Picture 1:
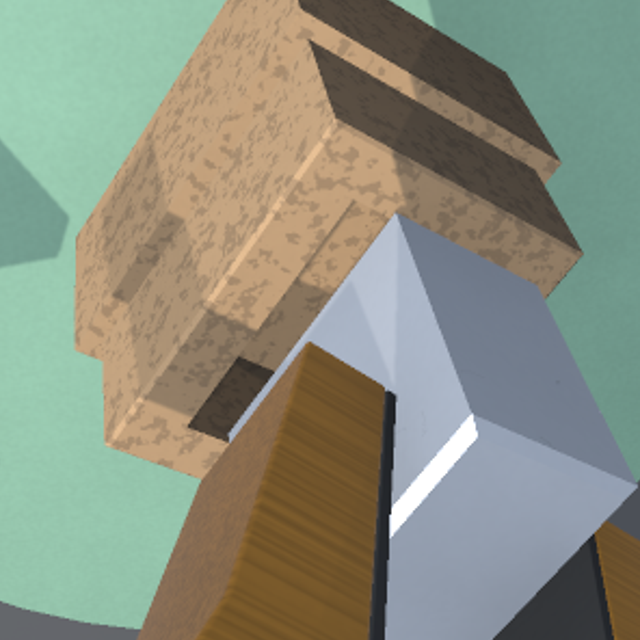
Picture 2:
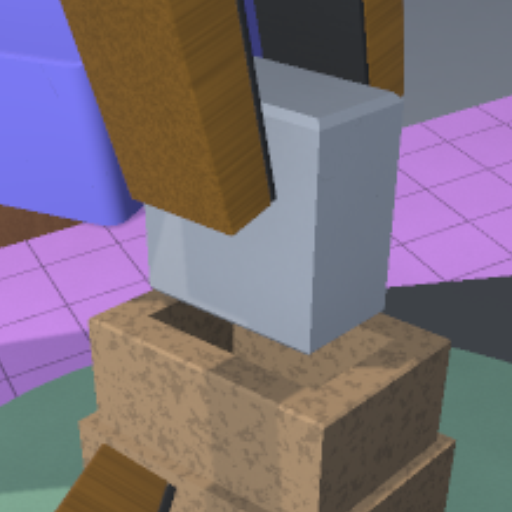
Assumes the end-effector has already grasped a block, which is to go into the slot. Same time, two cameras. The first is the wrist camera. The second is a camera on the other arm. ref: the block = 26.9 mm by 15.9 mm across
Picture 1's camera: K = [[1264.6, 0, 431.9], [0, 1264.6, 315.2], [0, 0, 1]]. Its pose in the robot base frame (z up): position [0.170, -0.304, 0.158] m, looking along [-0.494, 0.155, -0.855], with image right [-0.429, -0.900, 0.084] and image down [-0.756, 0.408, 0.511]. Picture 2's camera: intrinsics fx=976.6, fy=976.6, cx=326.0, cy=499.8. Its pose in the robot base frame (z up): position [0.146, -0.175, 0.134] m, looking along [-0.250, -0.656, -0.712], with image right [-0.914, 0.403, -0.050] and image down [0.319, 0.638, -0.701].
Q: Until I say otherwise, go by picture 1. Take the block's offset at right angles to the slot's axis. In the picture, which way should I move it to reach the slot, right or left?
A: left

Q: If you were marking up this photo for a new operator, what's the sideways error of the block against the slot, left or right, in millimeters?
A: Right, 3.1 mm
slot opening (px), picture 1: (344, 352)
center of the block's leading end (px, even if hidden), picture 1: (379, 354)
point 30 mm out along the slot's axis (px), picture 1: (410, 598)
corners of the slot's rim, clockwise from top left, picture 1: (353, 199), (504, 276), (336, 482), (186, 427)
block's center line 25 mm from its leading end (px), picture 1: (440, 554)
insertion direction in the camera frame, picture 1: [-0.22, -0.58, 0.78]
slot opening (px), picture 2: (270, 327)
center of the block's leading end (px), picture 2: (266, 304)
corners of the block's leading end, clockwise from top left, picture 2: (160, 292), (230, 260), (374, 316), (307, 355)
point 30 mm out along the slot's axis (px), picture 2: (274, 87)
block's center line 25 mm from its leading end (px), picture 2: (268, 108)
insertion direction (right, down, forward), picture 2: [-0.05, 0.79, 0.61]
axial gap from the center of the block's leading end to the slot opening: 1.9 mm
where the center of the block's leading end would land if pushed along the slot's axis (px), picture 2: (265, 316)
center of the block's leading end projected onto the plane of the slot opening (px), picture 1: (375, 342)
